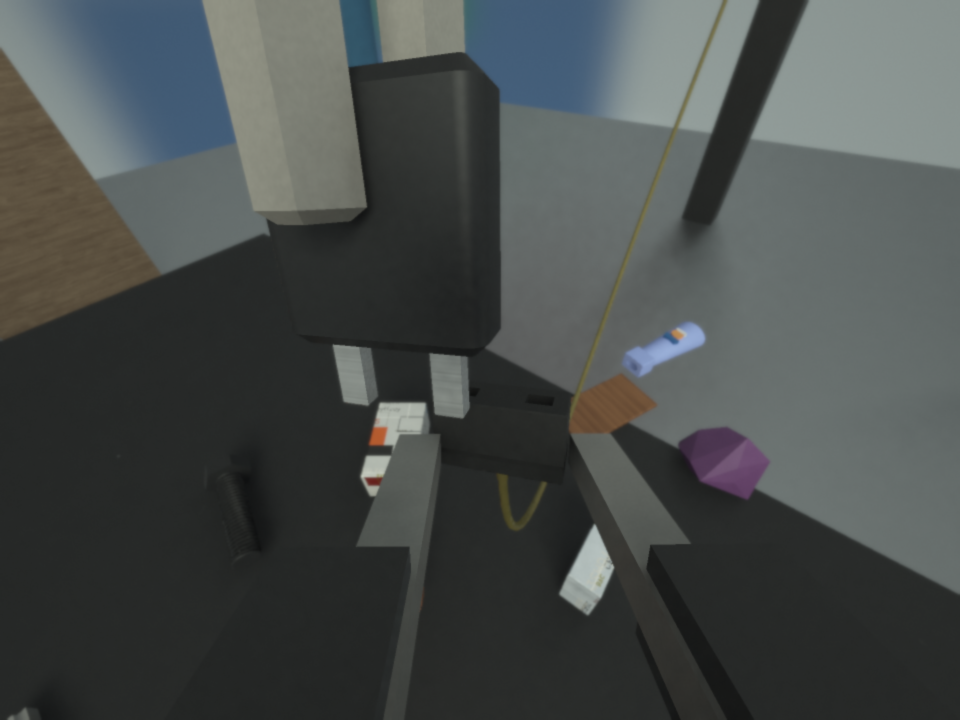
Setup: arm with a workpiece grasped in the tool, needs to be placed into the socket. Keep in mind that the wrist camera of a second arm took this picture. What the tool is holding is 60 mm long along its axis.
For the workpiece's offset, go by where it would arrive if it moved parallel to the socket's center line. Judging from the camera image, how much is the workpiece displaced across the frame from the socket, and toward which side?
24.2 mm toward the left
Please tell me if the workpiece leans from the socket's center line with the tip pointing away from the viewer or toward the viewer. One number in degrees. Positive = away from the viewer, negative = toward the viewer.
0
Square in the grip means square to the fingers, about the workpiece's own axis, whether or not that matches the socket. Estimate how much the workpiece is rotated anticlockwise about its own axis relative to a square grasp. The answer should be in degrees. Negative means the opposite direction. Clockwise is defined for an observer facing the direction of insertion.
14
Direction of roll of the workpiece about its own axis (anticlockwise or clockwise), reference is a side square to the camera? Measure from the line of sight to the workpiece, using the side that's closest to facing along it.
clockwise
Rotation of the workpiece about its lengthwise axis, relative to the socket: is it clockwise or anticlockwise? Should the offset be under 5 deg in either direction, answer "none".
none
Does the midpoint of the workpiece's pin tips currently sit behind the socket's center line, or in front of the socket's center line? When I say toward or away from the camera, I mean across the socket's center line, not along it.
in front
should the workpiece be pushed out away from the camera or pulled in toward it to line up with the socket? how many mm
pushed out away from the camera, 22.9 mm
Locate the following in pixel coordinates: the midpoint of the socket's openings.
(502, 395)
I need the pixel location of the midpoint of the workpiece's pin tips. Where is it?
(405, 406)
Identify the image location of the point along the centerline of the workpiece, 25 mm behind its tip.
(391, 294)
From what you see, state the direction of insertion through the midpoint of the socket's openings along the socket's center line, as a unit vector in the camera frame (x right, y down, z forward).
[0.03, 0.92, 0.40]
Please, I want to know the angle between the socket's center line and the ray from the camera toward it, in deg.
61
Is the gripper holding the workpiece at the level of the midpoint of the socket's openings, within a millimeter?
no
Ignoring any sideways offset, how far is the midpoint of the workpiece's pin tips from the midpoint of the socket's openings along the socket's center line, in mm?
11.2 mm
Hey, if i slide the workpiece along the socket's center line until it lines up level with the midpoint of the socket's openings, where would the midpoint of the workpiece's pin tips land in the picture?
(410, 448)
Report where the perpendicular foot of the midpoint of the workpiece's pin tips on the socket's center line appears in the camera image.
(501, 359)
